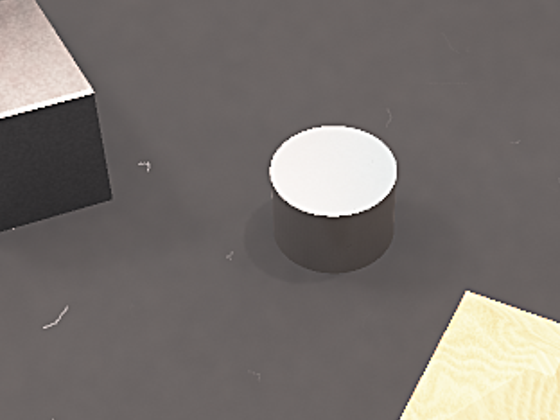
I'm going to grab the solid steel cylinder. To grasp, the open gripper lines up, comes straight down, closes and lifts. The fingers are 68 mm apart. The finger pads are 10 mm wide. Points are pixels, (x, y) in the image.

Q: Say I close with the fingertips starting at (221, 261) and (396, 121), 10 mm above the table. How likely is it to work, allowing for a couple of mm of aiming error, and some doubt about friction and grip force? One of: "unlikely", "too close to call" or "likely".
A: likely
